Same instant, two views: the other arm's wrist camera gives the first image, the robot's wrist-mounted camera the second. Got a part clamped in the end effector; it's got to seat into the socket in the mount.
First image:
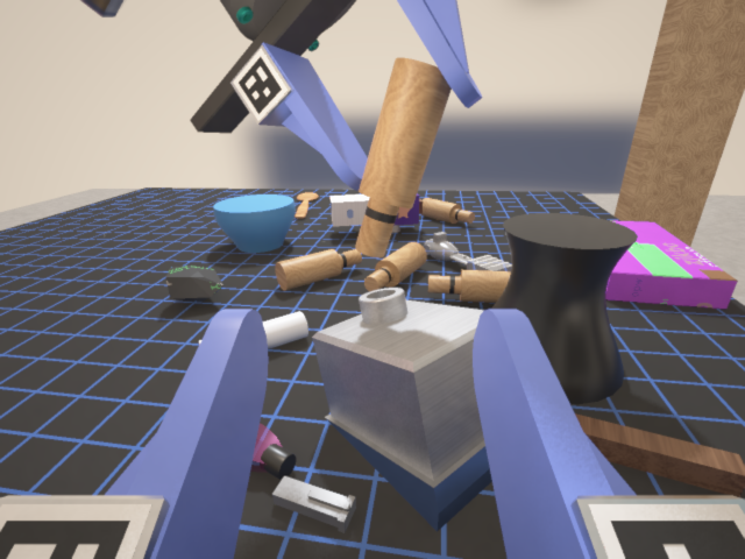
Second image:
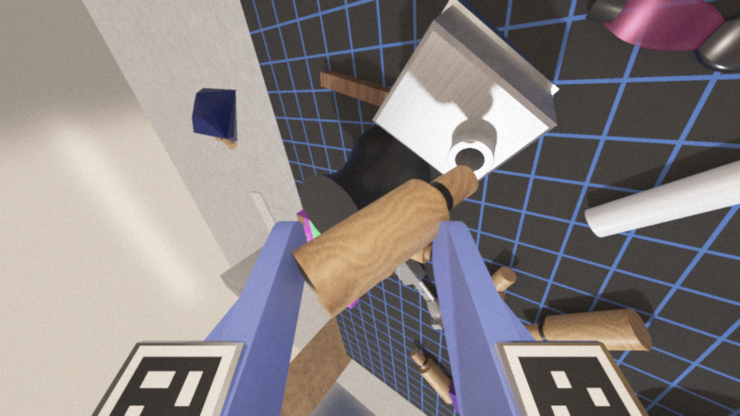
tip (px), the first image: (369,252)
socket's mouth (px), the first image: (381,294)
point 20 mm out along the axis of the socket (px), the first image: (370,242)
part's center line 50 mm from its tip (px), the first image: (413,106)
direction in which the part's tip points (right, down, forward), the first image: [-0.28, 0.89, 0.35]
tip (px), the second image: (464,179)
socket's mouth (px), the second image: (469,160)
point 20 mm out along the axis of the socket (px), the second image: (461,191)
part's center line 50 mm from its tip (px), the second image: (346,260)
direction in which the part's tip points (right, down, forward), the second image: [0.78, -0.48, 0.39]
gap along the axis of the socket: 16.9 mm
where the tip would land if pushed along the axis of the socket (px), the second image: (471,153)
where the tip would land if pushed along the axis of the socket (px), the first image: (378,296)

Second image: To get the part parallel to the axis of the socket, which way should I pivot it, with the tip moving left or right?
left

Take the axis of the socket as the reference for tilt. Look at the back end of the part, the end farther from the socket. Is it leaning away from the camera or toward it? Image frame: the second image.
Away

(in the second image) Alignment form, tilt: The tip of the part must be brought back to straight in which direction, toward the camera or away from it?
The tip must be brought back 2° away from the camera.

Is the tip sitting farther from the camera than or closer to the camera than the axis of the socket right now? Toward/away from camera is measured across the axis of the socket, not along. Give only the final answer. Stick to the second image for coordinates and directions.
closer
